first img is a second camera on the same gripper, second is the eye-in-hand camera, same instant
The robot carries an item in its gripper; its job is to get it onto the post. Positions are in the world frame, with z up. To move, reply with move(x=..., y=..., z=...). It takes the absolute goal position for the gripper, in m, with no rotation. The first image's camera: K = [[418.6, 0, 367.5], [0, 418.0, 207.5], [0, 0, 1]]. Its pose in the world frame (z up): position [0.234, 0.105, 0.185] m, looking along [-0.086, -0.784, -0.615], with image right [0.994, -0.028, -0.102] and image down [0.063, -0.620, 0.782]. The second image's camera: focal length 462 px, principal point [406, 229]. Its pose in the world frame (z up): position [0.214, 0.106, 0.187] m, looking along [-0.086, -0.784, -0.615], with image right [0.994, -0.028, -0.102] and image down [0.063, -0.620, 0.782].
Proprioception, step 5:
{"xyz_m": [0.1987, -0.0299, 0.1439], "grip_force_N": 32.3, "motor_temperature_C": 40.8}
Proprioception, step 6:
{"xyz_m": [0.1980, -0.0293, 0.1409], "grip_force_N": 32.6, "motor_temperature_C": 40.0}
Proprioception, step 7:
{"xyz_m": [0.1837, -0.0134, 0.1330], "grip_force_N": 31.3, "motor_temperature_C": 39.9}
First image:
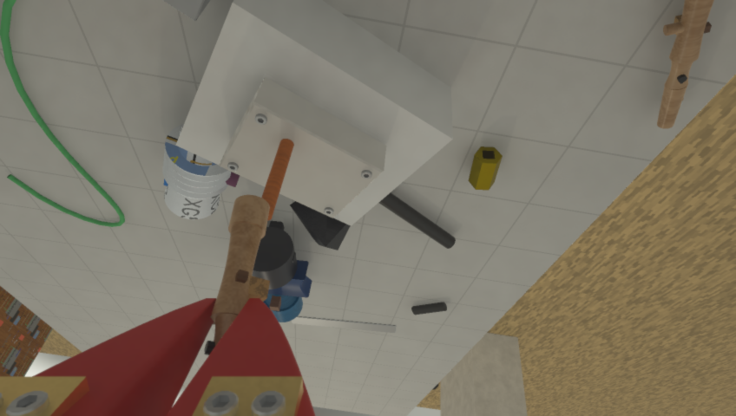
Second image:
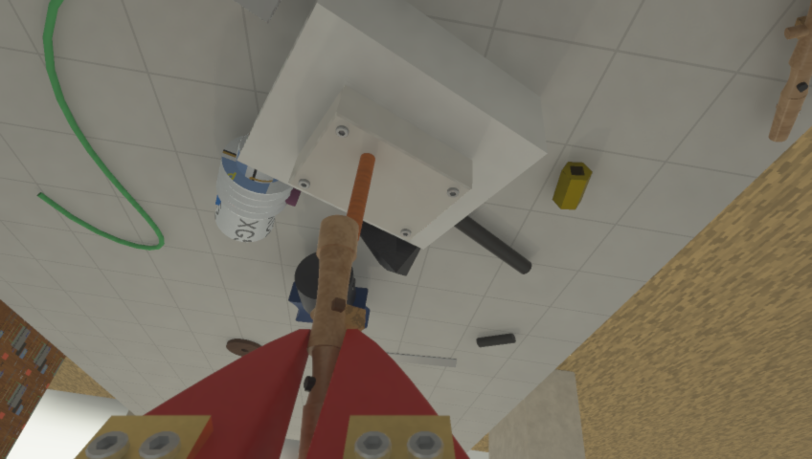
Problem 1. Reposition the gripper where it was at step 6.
move(x=0.1980, y=-0.0293, z=0.1409)
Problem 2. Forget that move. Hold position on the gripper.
move(x=0.1837, y=-0.0134, z=0.1330)
